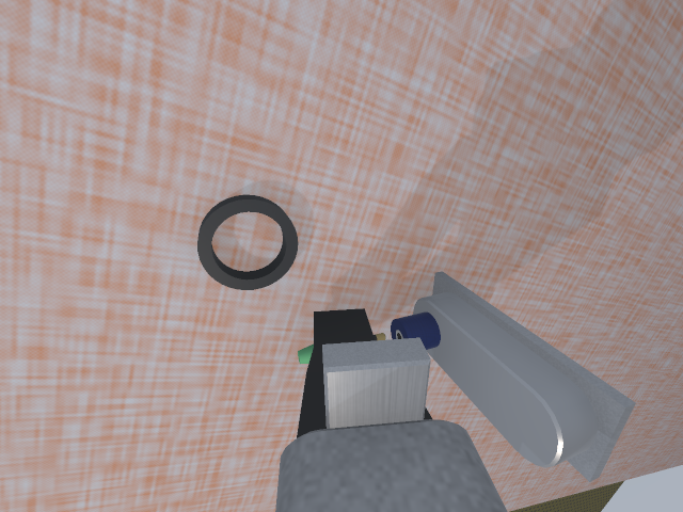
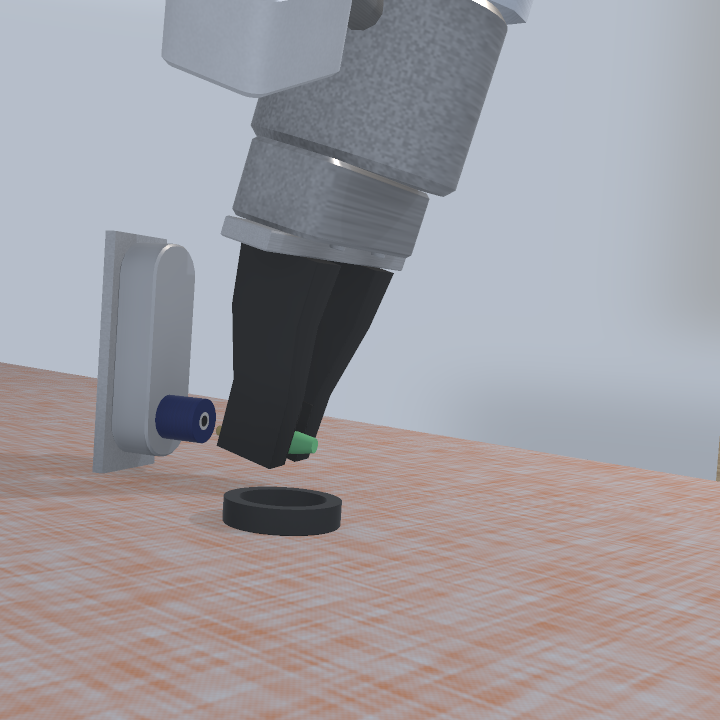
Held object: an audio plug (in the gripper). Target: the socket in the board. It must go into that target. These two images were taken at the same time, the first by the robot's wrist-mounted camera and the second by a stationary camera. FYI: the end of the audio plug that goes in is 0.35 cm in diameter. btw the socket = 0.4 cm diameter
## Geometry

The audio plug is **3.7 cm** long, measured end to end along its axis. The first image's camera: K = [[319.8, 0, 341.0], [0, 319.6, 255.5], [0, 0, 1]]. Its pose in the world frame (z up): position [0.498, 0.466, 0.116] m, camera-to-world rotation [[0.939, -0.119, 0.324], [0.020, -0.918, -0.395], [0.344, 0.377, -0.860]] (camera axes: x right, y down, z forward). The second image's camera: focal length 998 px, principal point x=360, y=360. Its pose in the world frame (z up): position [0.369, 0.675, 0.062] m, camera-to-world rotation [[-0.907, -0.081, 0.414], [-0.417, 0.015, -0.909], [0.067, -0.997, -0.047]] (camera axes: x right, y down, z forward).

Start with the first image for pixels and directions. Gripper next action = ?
Swing the audio plug's back end 2° toward the viewer, pivoting on its tip. Move the audio plug 1.8 mm toward the bottom of the picture and 2.0 mm toward the viewer. Then slide it straight in.
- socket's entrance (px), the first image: x=399, y=337
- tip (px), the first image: x=384, y=336
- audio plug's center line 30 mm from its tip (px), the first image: x=316, y=353
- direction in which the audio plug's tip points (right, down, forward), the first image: [0.95, -0.15, 0.27]
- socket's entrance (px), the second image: x=204, y=421
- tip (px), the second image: x=217, y=430
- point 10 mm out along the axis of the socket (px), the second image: x=229, y=424
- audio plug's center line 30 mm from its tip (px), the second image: x=295, y=442
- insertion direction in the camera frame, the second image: [-0.92, -0.08, 0.38]
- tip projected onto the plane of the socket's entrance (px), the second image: x=203, y=428
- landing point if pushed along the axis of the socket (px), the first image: x=396, y=333
